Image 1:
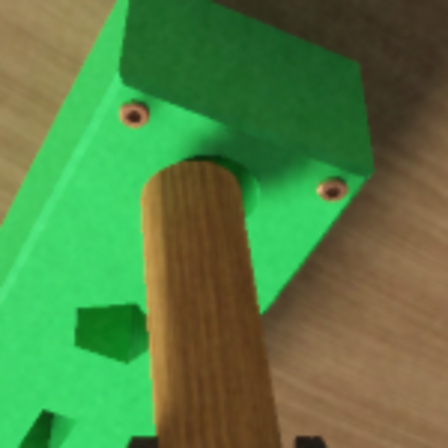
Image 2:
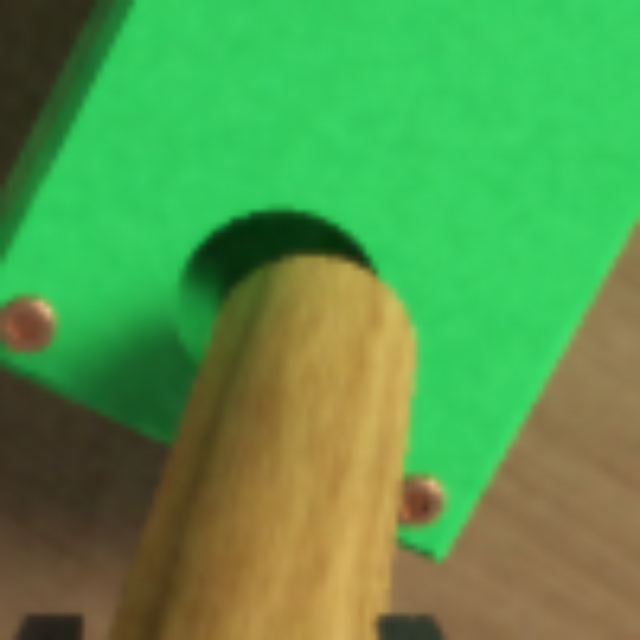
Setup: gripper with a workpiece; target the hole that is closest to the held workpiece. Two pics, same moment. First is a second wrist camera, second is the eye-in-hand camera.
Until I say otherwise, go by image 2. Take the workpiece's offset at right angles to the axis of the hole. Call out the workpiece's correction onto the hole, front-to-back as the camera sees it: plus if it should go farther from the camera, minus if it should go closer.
-2.7 mm
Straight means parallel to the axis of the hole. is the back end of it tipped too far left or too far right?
left
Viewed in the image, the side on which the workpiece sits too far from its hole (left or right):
Right
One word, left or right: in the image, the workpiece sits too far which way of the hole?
right
